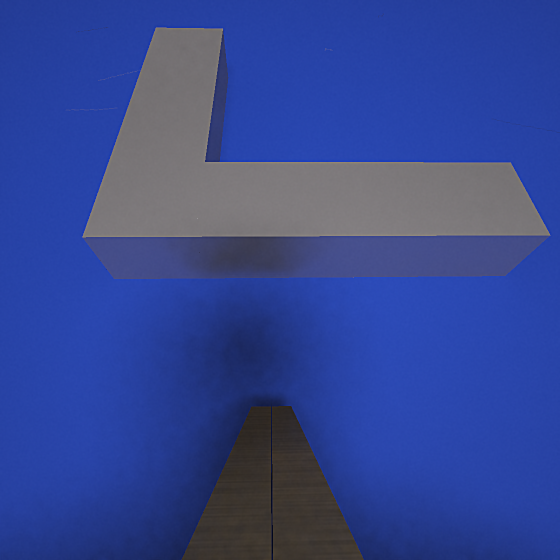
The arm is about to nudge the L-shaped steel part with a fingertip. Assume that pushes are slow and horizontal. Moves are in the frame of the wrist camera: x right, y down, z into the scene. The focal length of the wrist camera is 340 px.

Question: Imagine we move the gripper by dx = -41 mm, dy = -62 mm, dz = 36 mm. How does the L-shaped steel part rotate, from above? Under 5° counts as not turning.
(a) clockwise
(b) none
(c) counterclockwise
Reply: a
